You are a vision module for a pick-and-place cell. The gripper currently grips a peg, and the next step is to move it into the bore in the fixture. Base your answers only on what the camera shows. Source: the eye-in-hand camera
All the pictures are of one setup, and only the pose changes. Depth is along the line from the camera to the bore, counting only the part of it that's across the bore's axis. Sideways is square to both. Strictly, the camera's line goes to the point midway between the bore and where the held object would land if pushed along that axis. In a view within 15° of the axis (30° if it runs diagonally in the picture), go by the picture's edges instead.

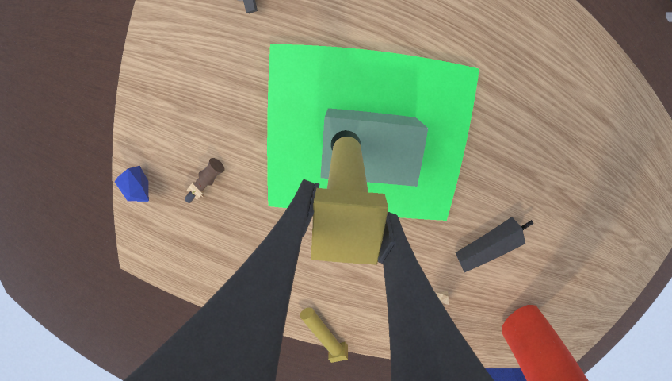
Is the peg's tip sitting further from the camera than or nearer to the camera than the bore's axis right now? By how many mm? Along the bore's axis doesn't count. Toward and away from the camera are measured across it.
0.5 mm nearer

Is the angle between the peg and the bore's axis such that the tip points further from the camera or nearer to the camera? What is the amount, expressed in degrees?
0°

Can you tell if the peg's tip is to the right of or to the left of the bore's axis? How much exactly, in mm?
0.9 mm right
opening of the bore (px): [345, 144]
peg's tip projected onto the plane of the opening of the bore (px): [346, 144]

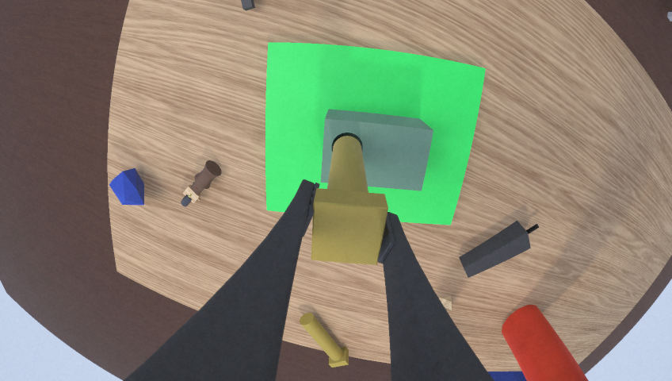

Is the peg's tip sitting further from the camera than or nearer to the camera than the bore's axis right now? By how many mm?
0.0 mm

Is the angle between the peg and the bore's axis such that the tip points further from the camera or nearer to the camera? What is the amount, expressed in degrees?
0°

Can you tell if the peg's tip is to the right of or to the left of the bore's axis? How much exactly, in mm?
0.0 mm
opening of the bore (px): [347, 147]
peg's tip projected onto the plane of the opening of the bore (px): [347, 147]

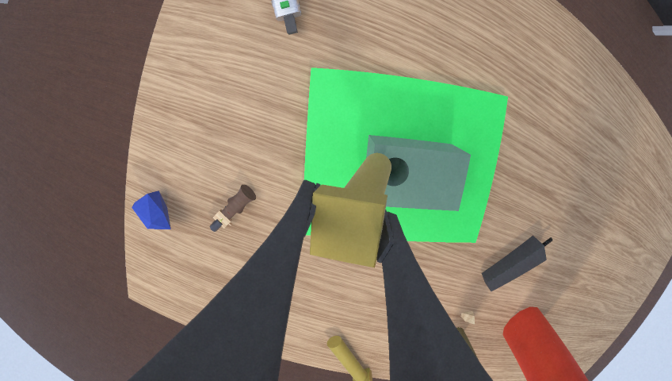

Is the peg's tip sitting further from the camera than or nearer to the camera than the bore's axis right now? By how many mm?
14.6 mm nearer

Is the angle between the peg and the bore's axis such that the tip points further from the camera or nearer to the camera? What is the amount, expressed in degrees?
10° further

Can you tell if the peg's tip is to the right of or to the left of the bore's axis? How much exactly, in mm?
9.4 mm left
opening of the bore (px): [394, 172]
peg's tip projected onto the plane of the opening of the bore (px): [375, 163]
